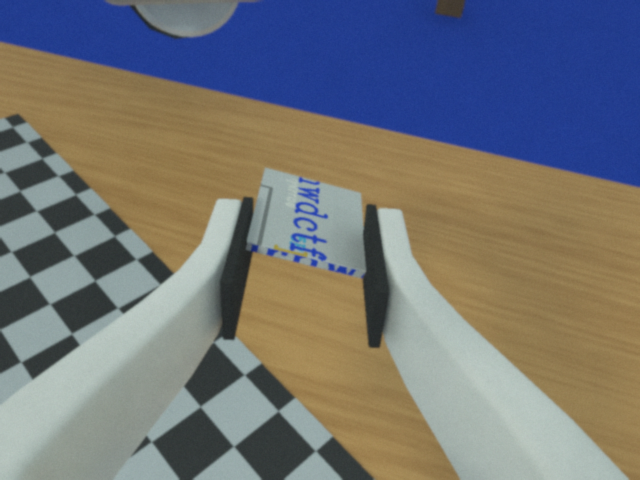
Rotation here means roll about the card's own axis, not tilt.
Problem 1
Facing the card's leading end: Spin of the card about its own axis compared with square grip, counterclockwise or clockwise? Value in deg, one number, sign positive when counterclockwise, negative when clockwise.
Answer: 12
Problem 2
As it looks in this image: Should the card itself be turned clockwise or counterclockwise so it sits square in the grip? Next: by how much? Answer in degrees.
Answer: Counterclockwise, 12 degrees
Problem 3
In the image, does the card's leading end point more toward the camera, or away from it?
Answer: Away
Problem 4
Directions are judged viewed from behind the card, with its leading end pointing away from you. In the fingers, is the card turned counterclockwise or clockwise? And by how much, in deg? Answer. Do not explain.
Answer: Clockwise, 12 degrees
